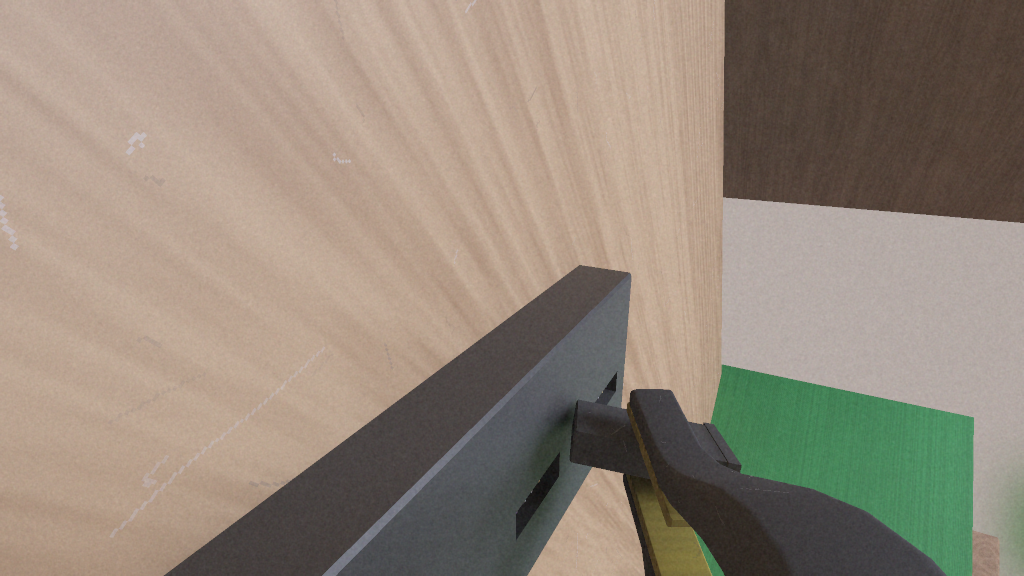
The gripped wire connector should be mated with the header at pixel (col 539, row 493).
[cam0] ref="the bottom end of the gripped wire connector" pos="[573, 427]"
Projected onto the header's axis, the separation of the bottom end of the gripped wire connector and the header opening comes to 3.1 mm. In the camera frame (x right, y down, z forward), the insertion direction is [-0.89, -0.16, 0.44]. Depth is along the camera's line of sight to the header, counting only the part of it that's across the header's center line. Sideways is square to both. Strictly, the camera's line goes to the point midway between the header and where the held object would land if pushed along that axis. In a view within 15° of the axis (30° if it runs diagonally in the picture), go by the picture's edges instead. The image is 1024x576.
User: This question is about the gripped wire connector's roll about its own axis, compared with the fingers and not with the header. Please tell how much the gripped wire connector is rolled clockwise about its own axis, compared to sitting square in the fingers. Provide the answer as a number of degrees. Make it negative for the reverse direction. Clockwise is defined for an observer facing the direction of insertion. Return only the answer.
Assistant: 15

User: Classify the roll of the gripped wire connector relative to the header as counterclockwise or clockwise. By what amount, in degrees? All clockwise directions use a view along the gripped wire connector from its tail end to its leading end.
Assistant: 16° clockwise

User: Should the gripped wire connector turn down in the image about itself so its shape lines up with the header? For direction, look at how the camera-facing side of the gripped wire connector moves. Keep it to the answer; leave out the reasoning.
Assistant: Yes

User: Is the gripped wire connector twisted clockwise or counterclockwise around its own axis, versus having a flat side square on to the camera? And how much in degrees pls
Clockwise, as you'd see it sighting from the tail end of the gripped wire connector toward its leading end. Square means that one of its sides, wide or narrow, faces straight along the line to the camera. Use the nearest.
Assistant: 19° counterclockwise

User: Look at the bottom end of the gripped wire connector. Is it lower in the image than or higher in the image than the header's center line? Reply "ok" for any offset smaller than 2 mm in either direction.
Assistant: Higher

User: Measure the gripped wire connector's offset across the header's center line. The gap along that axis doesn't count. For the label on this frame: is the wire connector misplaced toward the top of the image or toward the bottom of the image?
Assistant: Top

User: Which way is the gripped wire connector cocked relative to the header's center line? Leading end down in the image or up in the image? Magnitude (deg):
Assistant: 6° down

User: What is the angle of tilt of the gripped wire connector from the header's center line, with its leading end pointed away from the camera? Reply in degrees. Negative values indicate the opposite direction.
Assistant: -18

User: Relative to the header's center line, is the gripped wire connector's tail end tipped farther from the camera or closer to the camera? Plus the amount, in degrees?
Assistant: 18° farther
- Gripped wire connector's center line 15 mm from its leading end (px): [656, 445]
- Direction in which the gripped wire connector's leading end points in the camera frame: [-0.98, -0.18, 0.12]
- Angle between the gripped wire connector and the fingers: 80°
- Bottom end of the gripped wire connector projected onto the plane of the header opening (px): [557, 423]
